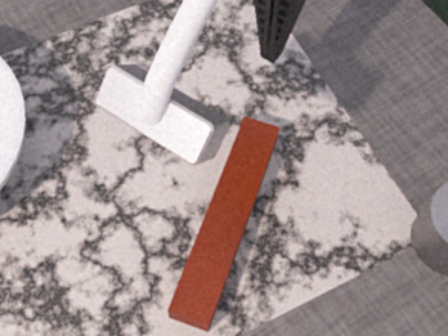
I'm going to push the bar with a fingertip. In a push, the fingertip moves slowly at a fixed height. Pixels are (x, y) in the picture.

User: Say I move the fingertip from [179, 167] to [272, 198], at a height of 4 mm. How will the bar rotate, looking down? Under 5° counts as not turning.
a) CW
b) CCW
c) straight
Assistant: a
